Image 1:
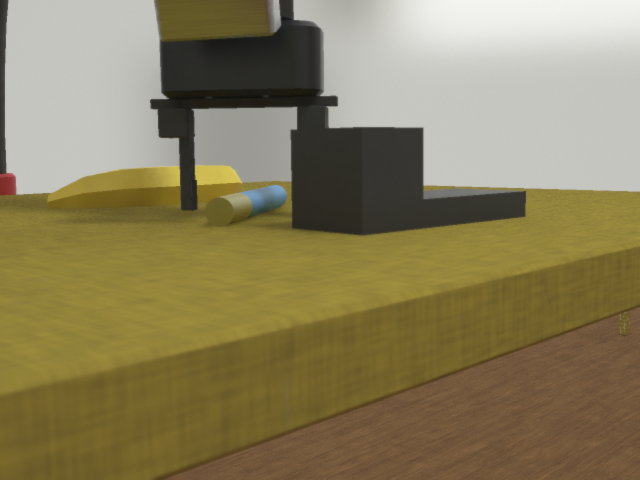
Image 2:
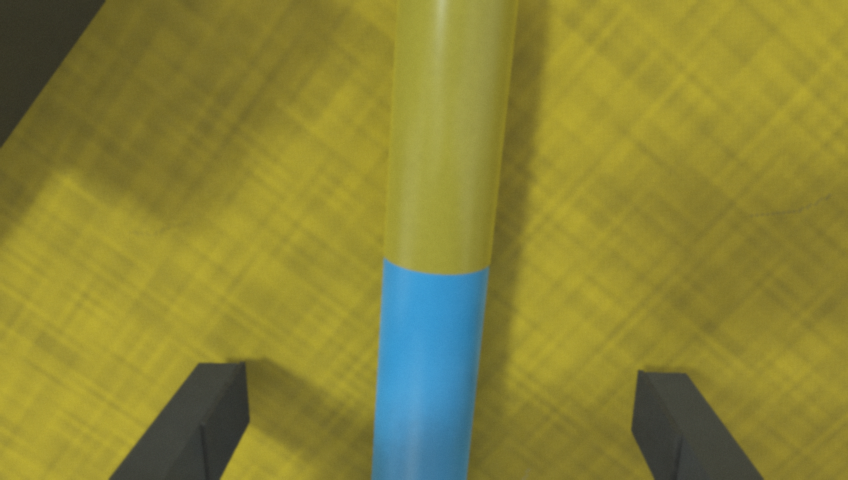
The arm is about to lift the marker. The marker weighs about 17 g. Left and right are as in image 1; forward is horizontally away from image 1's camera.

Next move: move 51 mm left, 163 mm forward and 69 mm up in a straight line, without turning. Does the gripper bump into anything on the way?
No.
